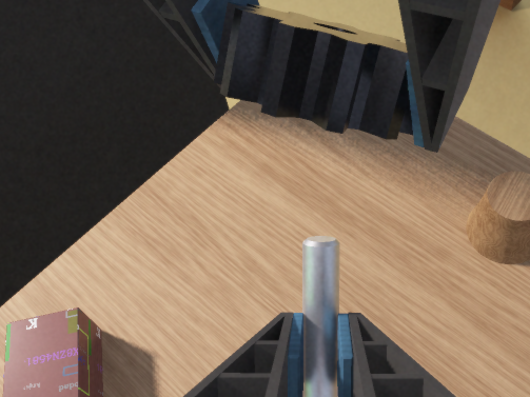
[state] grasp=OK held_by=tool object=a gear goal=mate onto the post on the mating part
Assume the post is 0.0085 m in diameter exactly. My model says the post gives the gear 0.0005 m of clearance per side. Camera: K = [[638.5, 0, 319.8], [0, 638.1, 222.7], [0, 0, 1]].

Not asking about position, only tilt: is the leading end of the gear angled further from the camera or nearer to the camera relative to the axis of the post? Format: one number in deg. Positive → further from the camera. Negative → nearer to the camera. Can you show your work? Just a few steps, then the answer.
If it were straight, the gear would be seen about 90° from end-on
It's seen about 80° from end-on
Its back end leans 90 - 80 = 10° nearer to the camera, so its leading end points further from the camera
Final answer: 10
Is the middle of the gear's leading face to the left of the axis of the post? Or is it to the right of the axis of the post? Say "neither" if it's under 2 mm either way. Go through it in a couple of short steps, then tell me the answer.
Leading end at (317, 105), post at (321, 238)
Gap along the axis ≈ 29.8 mm
Pushed straight on, it lands at (316, 240)
Its miss has a component of 4.4 px to the left
Scale that way ≈ 4.43 px/mm
Offset = 4.4 / 4.43 = 1.0 mm
Final answer: neither
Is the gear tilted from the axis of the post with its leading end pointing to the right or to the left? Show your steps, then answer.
Leading end at (317, 105)
10 mm back along its center line: (328, 59)
If it were straight, that would be at (317, 57)
The difference has a component of 10.6 px to the right
At about 4.73 px/mm, that's 10.6 / 4.73 = 2.2 mm
Its back end leans asin(2.2 / 10) = 13° that way, so its leading end points to the left
Final answer: left
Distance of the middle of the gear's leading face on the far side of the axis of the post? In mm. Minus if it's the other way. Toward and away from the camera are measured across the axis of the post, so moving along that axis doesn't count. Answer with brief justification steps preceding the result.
Leading end at (317, 105), post at (321, 238)
Gap along the axis ≈ 29.8 mm
Pushed straight on, it lands at (316, 240)
Its miss has a component of 1.7 px nearer to the camera
Scale that way ≈ 0.94 px/mm
Offset = 1.7 / 0.94 = 1.8 mm
Final answer: -1.8
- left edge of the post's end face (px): (306, 238)
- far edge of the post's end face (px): (321, 235)
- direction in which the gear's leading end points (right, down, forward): [-0.23, 0.91, 0.35]
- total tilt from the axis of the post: 16°
